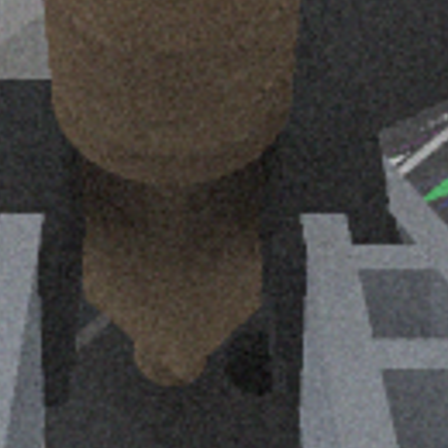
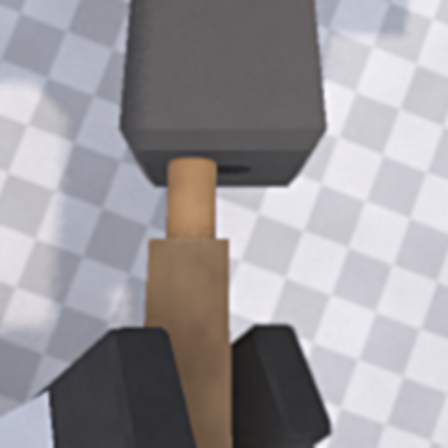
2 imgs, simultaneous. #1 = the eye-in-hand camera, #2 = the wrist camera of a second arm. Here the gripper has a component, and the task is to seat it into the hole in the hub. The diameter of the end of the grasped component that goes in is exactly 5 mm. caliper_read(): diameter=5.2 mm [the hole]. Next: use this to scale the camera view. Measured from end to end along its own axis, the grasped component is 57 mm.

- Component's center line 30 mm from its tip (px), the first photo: (171, 93)
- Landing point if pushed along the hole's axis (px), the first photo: (171, 356)
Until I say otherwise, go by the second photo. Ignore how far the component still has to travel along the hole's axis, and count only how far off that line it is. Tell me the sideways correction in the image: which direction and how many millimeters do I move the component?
Right, 4.0 mm
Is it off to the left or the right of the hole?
left
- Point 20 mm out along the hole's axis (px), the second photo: (231, 399)
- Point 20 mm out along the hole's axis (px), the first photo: (275, 202)
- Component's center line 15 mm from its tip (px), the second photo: (188, 337)
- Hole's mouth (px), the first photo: (260, 361)
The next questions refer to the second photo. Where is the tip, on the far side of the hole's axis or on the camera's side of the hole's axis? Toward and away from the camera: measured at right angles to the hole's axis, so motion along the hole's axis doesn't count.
Camera's side
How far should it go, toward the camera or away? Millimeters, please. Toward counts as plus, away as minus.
-4.7 mm
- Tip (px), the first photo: (171, 355)
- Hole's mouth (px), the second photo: (229, 169)
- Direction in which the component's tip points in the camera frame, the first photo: [0.00, 0.55, 0.84]
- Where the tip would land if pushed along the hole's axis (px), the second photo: (192, 160)
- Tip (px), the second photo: (192, 162)
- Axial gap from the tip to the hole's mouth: 0.2 mm
